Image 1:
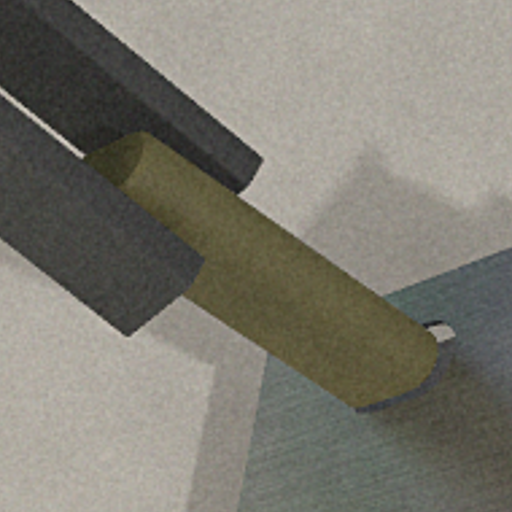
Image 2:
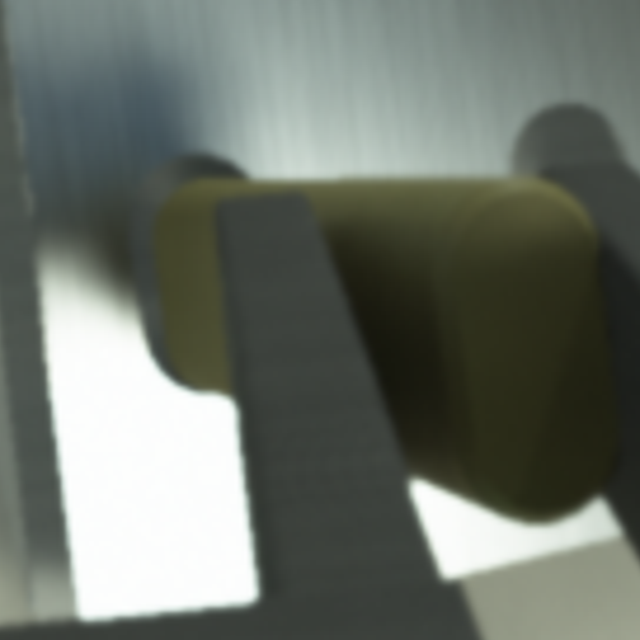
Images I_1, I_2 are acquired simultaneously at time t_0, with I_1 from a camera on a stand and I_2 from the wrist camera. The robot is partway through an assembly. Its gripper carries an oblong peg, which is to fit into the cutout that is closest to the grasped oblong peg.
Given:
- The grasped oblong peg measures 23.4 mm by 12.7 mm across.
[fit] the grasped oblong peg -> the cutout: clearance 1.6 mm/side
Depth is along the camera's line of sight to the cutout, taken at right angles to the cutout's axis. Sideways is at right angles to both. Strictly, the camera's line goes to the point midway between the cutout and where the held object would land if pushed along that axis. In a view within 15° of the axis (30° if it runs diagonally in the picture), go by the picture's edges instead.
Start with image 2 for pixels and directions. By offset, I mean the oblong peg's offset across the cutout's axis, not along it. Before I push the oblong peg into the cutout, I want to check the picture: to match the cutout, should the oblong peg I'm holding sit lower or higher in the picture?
higher
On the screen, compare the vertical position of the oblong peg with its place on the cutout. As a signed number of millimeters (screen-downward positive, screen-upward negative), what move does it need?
-1.0 mm
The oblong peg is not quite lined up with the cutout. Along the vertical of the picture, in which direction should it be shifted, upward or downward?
Upward
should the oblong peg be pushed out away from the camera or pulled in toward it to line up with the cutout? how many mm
pulled in toward the camera, 1.0 mm
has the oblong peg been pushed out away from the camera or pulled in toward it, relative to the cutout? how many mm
pushed out away from the camera, 1.0 mm
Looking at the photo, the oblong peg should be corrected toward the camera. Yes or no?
Yes
